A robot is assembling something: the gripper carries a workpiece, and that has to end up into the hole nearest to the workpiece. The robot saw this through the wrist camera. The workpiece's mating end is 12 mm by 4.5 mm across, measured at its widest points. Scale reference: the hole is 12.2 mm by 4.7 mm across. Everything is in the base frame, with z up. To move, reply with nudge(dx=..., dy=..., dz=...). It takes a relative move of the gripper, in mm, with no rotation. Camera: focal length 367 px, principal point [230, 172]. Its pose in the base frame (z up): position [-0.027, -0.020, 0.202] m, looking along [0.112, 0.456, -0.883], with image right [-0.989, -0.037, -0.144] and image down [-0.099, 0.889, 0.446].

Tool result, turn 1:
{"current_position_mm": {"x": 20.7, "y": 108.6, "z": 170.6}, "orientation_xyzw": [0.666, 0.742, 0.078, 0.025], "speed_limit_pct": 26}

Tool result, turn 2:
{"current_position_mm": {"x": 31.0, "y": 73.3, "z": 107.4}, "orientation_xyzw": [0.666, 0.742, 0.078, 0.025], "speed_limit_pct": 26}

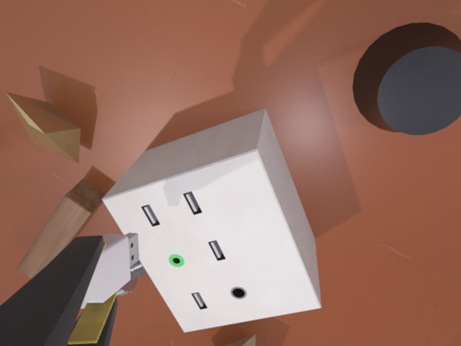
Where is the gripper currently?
{"x": 31.0, "y": 73.3, "z": 107.4}
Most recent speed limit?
26%
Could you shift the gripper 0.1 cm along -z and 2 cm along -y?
nudge(dx=0.0, dy=-20.0, dz=-1.0)
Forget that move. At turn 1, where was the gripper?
{"x": 20.7, "y": 108.6, "z": 170.6}
